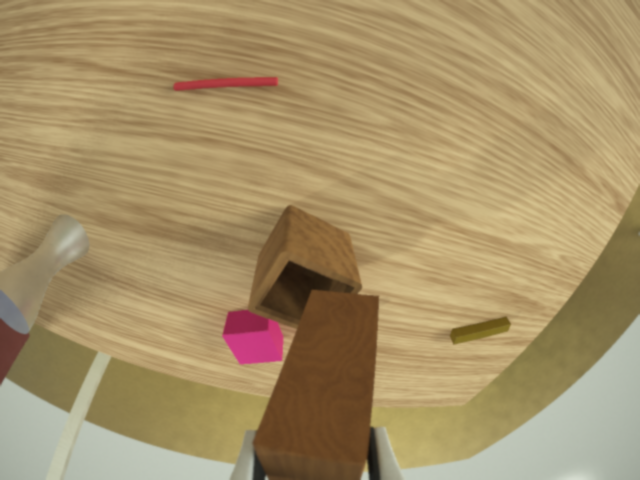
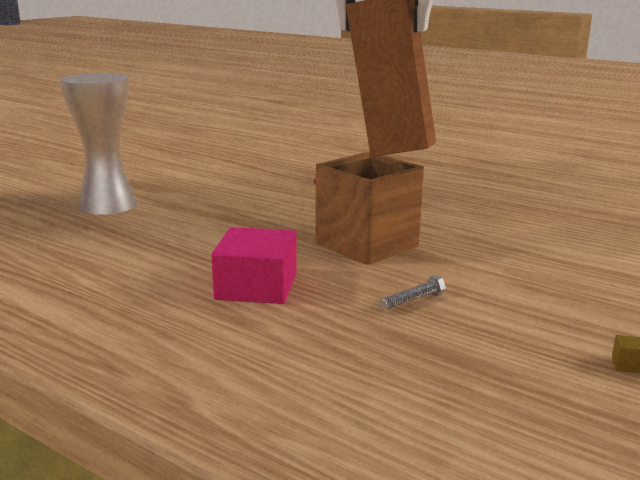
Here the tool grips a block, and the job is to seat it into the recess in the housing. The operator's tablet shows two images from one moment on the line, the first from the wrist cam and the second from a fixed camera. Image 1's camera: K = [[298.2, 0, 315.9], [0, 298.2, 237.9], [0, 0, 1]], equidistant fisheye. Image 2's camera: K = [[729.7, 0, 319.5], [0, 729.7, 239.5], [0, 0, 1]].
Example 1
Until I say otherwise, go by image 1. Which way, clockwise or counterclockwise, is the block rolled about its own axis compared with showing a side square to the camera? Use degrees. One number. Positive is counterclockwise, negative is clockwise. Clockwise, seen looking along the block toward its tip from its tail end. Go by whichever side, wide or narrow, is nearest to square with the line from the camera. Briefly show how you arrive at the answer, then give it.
Across its tip, its midline runs from (314, 314) to (374, 320)
Square to the camera, that would run from (314, 312) to (374, 323)
So it's rolled about 6° counterclockwise
Answer: 6

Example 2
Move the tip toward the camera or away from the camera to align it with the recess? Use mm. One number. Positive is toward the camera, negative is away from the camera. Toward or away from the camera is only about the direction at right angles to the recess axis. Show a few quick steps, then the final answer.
Image 1: tip at (344, 318), recess at (303, 299)
Image 2: tip at (404, 149), recess at (369, 165)
Let g be the gap along the axis, d the offset away from image 1's camera, and s the offset to the right in image 1
s ≈ 19.8 mm
In image 1 it looks 9.6 mm out along the axis: 0.69 g + 0.72 d - 0.07 s = 9.6
In image 2 it looks 9.3 mm out along the axis: 0.96 g - 0.27 d - 0.05 s = 9.3
Solving: g = 11.8 mm, d = 3.9 mm
Answer: 3.9

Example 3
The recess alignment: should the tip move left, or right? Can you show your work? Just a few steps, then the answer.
Tip at (344, 318), recess at (303, 299)
Gap along the axis ≈ 11.7 mm
Pushed straight in, it lands at (341, 301)
Its miss has a component of 38.5 px right
Scale that way ≈ 1.94 px/mm
Offset = 38.5 / 1.94 = 19.8 mm
Answer: Left

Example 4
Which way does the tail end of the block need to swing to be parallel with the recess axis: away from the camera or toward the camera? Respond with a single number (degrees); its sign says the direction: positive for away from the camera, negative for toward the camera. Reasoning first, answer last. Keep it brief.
If it were straight, the block would be seen about 48° from end-on
It's seen about 40° from end-on
Its tail end leans 48 - 40 = 8° toward the camera, so its tip points away from the camera
Answer: 8

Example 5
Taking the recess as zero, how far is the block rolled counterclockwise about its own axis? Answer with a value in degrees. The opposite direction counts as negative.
32

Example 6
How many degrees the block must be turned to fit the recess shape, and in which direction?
32° clockwise

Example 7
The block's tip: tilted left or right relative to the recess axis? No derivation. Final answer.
Right
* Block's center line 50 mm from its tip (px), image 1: (326, 401)
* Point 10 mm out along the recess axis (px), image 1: (303, 313)
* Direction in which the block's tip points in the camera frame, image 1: [0.20, -0.41, 0.89]
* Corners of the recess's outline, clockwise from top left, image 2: (327, 164), (369, 154), (412, 166), (370, 178)
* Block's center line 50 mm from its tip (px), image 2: (390, 58)
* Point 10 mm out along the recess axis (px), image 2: (370, 148)
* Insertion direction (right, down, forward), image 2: [-0.01, 0.93, 0.37]
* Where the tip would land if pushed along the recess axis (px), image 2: (403, 170)

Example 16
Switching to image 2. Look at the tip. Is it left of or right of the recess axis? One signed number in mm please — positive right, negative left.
19.0

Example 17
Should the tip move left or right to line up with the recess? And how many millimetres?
Left, 19.0 mm

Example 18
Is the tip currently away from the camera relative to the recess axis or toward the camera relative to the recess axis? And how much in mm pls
Toward, 6.8 mm

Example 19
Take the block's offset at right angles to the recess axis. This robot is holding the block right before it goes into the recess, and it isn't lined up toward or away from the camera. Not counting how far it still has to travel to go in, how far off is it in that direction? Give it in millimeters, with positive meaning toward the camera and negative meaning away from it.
+6.8 mm
